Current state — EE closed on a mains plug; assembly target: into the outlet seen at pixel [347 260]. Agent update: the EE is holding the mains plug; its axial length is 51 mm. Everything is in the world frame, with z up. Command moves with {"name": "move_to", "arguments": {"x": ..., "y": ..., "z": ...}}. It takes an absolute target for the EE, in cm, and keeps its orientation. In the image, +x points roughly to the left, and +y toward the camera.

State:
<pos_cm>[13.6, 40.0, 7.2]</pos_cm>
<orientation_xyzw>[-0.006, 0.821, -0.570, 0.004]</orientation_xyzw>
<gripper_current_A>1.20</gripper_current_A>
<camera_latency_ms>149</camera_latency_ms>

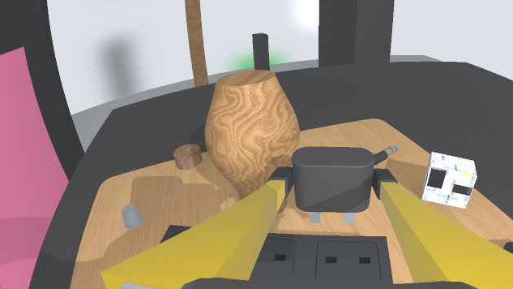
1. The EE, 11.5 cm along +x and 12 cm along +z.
{"name": "move_to", "arguments": {"x": 25.1, "y": 40.0, "z": 19.2}}
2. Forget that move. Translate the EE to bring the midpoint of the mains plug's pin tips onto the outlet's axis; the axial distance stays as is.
{"name": "move_to", "arguments": {"x": 12.5, "y": 42.0, "z": 7.2}}
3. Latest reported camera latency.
149 ms
